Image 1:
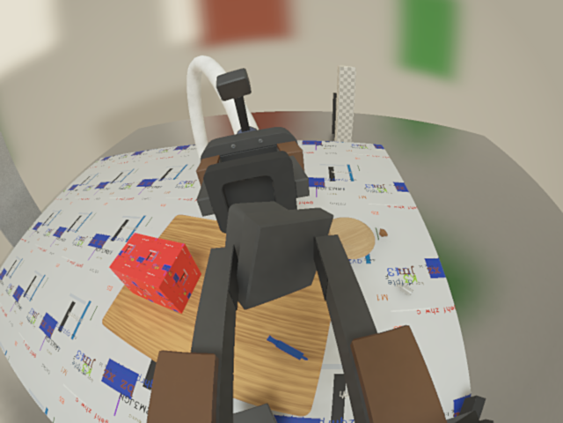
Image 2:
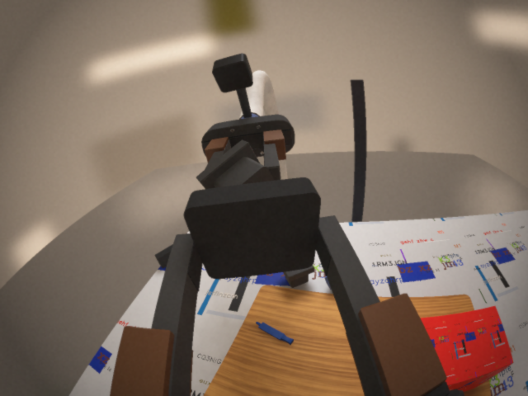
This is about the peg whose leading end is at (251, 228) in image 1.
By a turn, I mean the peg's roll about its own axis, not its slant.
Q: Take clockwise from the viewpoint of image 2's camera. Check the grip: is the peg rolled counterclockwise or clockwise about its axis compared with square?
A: counterclockwise
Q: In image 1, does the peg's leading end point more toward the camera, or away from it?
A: away
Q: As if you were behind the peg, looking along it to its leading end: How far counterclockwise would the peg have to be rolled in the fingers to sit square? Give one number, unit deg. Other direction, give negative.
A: 20
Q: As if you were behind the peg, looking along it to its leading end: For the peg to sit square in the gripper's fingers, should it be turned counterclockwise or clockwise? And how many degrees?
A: 20 deg counterclockwise
